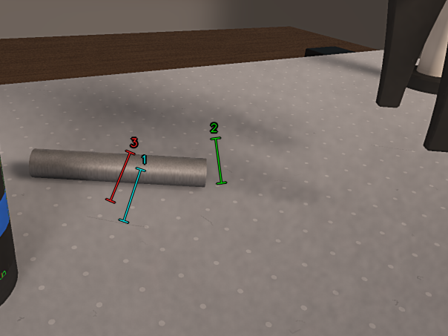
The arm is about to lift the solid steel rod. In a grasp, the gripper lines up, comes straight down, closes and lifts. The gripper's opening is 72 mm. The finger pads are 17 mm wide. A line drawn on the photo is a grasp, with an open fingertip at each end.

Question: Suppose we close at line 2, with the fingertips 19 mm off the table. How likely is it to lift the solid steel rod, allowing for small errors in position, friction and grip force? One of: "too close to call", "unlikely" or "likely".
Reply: unlikely
